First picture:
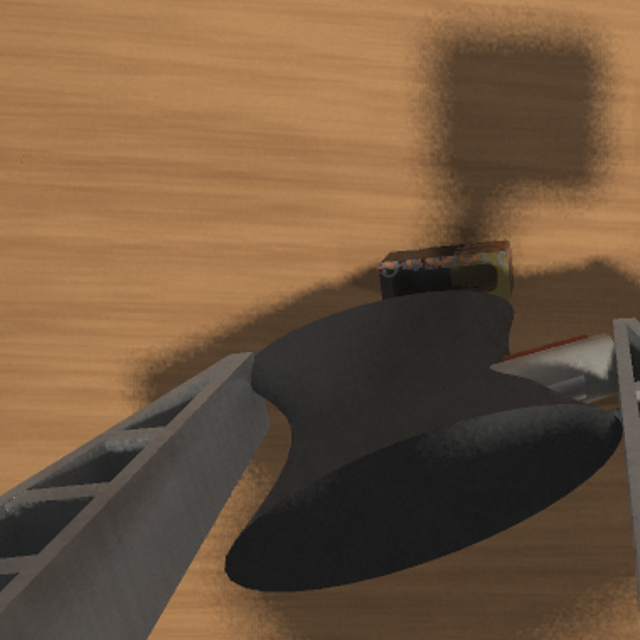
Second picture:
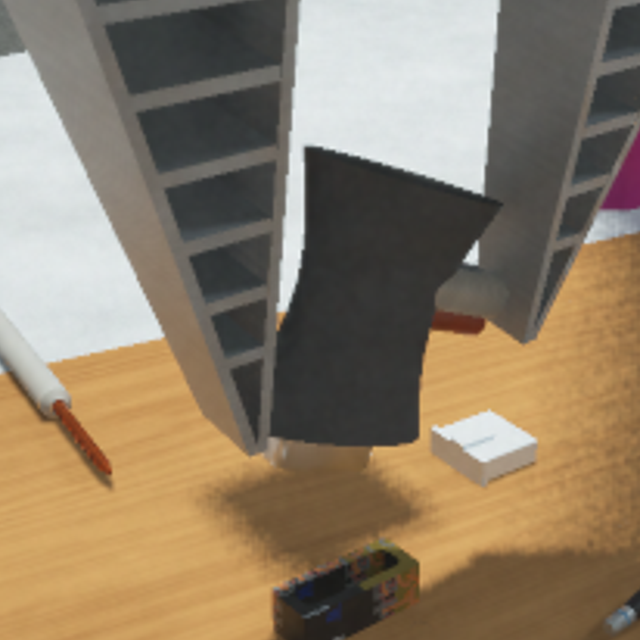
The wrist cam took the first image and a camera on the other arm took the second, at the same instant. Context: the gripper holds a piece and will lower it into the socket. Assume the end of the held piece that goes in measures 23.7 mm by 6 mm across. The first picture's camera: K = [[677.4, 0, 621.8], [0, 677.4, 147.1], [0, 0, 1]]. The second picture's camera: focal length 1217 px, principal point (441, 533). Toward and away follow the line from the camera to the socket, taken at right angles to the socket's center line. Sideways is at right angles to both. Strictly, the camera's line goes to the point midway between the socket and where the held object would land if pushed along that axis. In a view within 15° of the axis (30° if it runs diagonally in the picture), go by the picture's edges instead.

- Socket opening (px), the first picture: (445, 281)
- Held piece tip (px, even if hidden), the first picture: (384, 328)
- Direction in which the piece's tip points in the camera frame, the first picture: [-0.45, -0.12, 0.88]
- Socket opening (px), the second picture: (347, 576)
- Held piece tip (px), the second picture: (314, 463)
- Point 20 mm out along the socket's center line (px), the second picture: (346, 493)
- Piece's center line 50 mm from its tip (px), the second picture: (400, 206)
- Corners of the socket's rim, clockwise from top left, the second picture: (288, 590), (382, 547), (403, 562), (308, 607)
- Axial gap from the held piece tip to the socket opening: 28.9 mm
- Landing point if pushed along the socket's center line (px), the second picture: (317, 586)
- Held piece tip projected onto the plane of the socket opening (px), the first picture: (415, 280)
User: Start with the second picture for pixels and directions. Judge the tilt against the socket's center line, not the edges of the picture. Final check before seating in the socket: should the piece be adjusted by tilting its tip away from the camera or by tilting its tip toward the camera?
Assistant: It should be adjusted by tilting its tip 12° away from the camera.
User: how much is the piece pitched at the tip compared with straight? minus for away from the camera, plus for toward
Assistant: +12°
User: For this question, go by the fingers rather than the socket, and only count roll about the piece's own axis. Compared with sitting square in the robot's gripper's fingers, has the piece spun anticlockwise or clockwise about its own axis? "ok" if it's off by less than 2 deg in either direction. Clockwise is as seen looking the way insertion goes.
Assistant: ok
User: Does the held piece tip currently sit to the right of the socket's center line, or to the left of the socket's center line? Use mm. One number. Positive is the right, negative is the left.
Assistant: -6.1
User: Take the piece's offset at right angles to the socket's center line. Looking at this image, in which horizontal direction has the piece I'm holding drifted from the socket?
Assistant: To the left.
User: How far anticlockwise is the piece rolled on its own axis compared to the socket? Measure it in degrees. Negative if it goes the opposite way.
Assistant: 0
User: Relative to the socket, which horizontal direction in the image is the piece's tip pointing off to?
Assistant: Left
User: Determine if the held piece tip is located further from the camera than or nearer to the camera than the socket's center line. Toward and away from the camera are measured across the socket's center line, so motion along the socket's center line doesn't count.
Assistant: Nearer
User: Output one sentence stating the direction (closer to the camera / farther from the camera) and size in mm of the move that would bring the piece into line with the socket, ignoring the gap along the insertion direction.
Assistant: Move it 3.2 mm farther from the camera.
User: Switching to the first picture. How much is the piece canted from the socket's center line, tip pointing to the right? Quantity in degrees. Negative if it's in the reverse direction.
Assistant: -19
